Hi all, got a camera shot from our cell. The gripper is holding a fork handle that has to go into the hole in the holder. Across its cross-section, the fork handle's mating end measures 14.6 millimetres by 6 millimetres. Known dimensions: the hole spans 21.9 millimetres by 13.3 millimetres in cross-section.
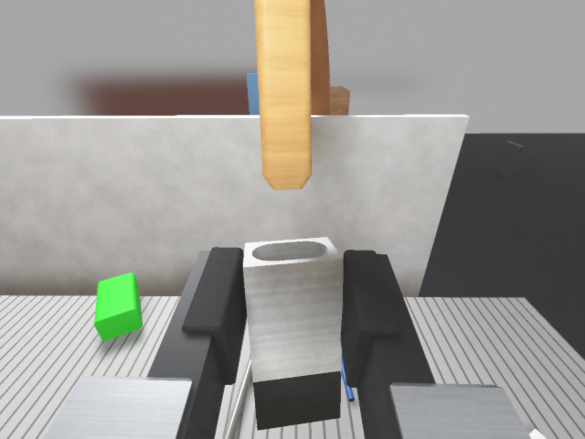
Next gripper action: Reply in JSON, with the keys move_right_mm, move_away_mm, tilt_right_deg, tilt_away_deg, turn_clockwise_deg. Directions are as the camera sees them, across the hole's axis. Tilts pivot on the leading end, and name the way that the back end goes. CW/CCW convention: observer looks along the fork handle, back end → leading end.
{"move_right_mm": 0.1, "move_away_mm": -8.3, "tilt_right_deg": -1, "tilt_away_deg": -2, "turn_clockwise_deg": 2}
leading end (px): (287, 189)
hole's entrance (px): (290, 250)
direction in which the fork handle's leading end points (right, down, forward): [0.02, 0.97, 0.24]
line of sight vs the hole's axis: 68°
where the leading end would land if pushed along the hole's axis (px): (289, 240)
